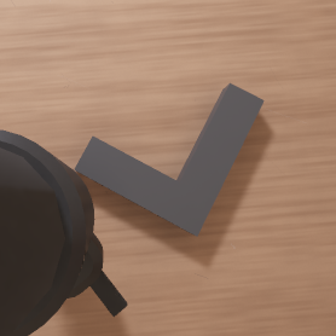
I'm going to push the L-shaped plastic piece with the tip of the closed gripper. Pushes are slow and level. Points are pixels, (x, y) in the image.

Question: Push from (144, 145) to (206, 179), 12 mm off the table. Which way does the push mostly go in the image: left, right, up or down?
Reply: right

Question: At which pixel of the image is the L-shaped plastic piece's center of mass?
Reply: (177, 165)

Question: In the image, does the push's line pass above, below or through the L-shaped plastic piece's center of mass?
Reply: Through it

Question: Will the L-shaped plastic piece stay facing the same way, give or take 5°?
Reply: Yes.
